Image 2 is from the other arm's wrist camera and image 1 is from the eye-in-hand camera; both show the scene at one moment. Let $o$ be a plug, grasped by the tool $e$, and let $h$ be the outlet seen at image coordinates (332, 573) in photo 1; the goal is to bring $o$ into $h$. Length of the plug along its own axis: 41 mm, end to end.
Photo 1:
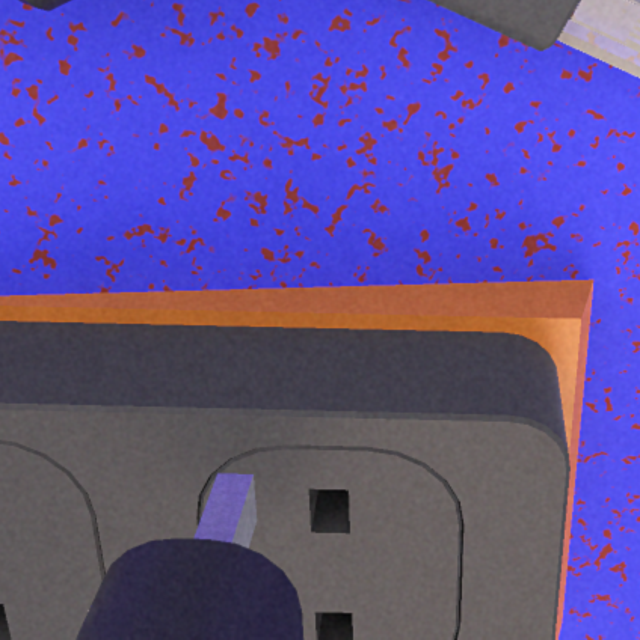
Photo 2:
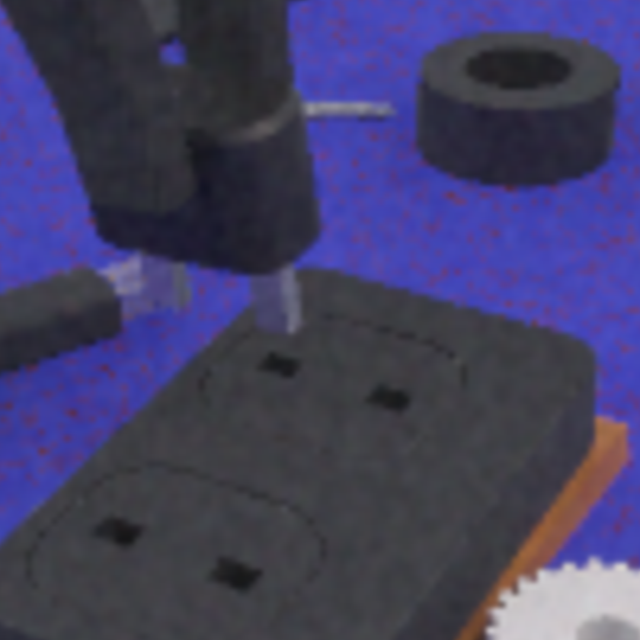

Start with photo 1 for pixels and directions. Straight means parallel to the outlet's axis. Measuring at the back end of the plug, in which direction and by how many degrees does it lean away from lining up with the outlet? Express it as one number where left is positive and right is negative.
+2°
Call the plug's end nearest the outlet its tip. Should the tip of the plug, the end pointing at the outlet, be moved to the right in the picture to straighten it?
No
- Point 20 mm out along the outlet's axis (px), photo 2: (325, 284)
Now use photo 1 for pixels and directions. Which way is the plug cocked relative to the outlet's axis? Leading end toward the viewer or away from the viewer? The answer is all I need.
Away
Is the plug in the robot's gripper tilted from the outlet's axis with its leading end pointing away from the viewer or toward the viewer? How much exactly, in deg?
3 deg away
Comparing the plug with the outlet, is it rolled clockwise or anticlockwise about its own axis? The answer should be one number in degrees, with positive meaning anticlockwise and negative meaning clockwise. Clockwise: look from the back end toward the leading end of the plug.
+1
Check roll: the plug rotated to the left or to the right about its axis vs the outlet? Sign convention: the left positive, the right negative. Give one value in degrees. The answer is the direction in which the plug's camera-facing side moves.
+1
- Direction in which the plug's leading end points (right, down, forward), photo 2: [0.13, 0.74, 0.66]
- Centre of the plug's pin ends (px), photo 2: (225, 315)
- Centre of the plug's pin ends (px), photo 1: (245, 570)
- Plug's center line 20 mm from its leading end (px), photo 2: (203, 211)
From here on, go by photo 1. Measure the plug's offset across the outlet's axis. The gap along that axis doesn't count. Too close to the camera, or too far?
Too close.
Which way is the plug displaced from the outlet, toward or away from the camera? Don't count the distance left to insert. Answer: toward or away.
toward
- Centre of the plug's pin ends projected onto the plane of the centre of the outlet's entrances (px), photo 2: (234, 384)
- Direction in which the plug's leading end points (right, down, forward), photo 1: [0.04, -0.39, 0.92]
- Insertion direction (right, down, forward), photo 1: [0.02, -0.44, 0.90]
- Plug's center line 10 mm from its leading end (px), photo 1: (225, 636)
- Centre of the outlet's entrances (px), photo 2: (333, 381)
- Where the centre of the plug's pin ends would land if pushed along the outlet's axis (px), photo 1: (265, 484)
